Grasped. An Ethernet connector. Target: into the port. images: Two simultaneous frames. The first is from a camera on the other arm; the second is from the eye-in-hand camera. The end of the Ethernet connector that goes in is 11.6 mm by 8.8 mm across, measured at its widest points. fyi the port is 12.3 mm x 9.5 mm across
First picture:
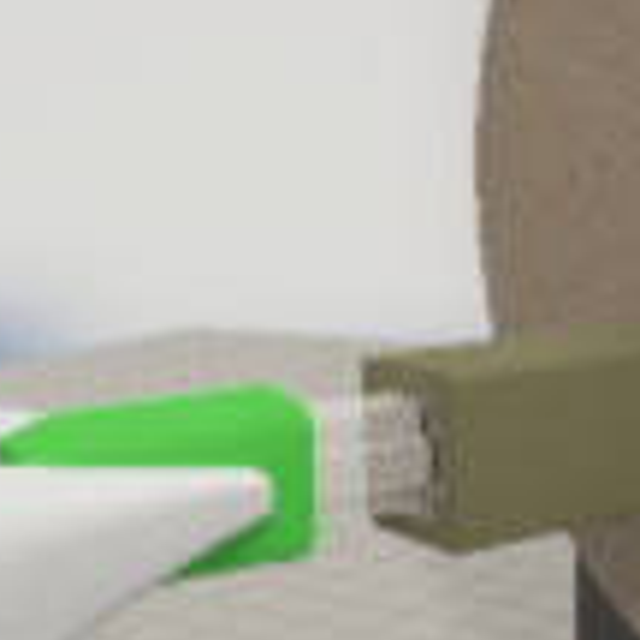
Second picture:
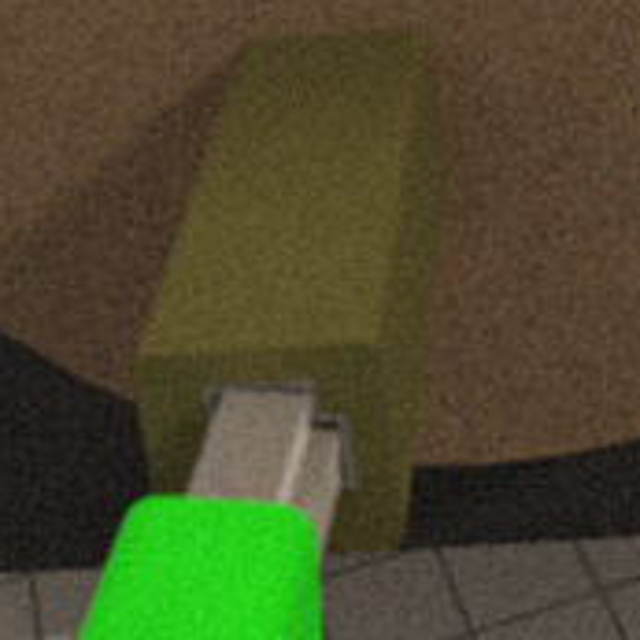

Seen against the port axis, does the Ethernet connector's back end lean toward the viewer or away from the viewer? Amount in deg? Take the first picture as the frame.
Away, 3°

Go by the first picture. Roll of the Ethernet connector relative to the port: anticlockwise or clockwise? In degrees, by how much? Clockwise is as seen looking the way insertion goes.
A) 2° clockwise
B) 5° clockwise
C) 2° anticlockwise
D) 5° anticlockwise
B

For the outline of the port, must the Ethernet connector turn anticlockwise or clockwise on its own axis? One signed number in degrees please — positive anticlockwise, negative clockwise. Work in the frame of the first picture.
5

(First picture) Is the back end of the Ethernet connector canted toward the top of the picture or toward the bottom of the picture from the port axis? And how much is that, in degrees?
Up, 1°

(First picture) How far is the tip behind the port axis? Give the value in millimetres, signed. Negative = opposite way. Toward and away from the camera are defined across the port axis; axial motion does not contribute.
0
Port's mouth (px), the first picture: [409, 454]
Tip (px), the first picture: [407, 449]
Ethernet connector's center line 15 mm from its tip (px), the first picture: [289, 469]
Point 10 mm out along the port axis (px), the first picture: [334, 468]
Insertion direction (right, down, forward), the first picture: [0.85, -0.23, 0.47]
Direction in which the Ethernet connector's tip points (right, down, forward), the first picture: [0.88, -0.21, 0.42]
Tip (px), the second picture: [270, 450]
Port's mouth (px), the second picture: [269, 455]
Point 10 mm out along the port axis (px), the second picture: [248, 545]
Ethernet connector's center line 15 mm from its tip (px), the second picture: [226, 591]
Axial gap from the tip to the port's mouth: 0 mm
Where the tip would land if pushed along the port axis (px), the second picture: [271, 447]
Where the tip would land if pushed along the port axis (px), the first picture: [410, 449]

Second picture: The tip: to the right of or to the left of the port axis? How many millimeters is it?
0 mm
